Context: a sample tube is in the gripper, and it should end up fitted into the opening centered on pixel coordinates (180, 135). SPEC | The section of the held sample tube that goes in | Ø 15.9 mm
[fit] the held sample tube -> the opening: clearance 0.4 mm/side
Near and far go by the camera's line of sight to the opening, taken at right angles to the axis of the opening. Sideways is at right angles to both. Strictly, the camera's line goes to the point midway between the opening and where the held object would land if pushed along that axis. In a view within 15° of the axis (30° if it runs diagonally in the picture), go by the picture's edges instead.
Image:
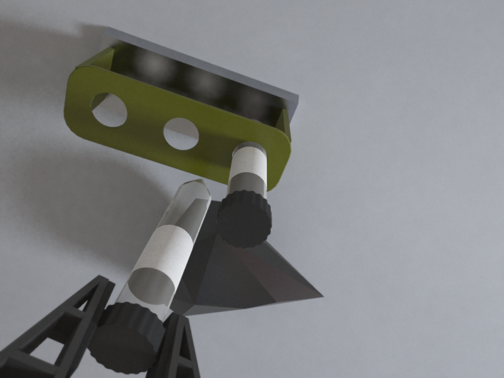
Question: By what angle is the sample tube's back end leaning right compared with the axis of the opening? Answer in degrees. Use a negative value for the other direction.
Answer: -5
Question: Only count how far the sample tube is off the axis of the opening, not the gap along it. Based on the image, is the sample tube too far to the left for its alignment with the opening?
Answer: No
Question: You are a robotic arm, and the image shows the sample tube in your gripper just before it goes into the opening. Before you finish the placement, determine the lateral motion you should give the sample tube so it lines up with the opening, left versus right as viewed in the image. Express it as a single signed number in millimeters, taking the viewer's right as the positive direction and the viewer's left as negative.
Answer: -16.3 mm
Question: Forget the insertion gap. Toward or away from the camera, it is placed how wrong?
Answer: Too far away from the camera
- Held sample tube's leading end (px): (200, 182)
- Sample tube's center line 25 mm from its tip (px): (188, 208)
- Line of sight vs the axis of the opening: 25 degrees
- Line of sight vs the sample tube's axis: 31 degrees
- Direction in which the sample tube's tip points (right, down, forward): [0.11, -0.47, 0.87]
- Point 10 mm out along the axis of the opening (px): (176, 143)
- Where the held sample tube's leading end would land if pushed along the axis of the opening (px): (200, 181)
